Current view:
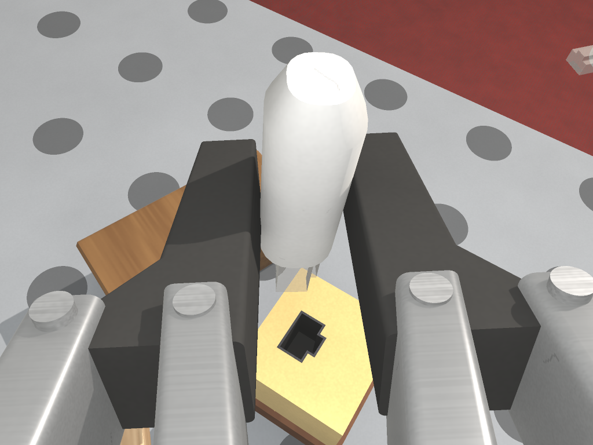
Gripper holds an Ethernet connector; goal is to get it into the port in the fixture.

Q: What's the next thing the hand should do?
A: Tilt the Ethernet connector's top 2° further from the camera, pivoting on its tip. Twist it 35° clockwise, as seen from its top. Move the Ethernet connector 5 mm to the right and 1 mm further from the camera. Then guide it straight in.
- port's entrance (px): (301, 336)
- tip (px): (290, 267)
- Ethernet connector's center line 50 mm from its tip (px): (315, 114)
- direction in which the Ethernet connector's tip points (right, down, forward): [-0.08, 0.49, 0.87]
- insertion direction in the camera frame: [-0.06, 0.53, 0.85]
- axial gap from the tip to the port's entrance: 44 mm
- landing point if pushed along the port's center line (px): (283, 337)
